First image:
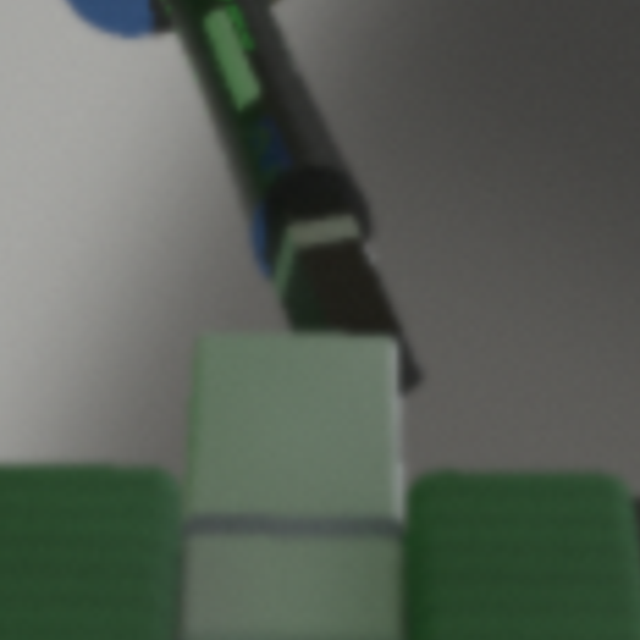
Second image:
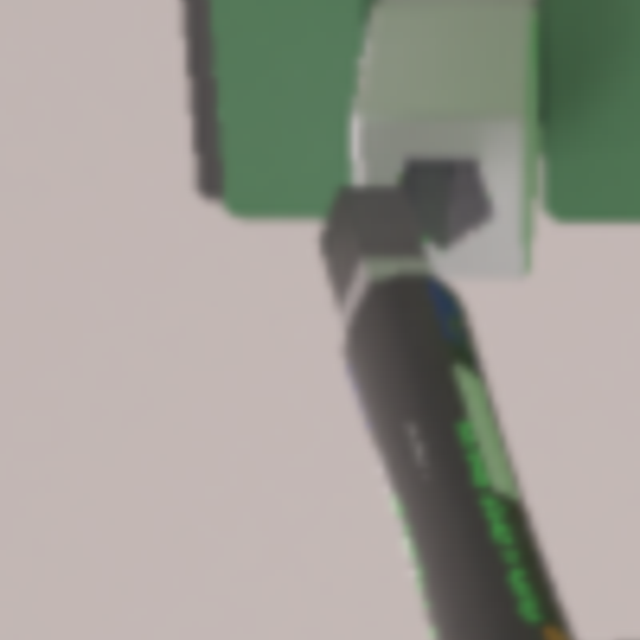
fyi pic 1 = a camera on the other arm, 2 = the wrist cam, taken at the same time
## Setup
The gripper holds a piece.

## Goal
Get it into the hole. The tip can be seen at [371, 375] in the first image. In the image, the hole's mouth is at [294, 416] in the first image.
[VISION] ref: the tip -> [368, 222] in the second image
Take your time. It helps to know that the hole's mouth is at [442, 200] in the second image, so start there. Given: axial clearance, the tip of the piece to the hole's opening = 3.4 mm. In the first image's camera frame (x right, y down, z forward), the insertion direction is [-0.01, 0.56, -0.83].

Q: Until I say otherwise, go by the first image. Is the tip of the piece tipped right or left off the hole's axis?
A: right
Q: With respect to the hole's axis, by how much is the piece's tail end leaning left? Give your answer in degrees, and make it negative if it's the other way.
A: 12
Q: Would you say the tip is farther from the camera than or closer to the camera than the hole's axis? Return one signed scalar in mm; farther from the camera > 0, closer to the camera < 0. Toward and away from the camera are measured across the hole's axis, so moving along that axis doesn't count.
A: -0.2
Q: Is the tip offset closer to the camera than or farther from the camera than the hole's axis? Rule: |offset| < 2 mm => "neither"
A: neither
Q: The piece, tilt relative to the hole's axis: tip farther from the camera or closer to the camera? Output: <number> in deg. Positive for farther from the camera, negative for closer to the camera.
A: 1
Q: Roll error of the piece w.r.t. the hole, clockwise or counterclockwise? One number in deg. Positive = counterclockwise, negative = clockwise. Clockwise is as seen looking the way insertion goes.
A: -5
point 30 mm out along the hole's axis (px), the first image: [299, 130]
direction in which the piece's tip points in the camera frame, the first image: [0.20, 0.56, -0.80]
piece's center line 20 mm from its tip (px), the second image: [425, 398]
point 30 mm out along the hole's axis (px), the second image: [407, 479]
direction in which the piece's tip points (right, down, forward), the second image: [-0.21, -0.60, 0.77]
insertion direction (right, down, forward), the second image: [0.01, -0.62, 0.78]
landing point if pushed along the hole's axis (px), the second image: [373, 194]
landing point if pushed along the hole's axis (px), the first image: [372, 413]
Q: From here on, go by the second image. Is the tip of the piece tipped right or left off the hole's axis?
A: left
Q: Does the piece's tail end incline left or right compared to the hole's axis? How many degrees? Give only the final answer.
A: 12° right
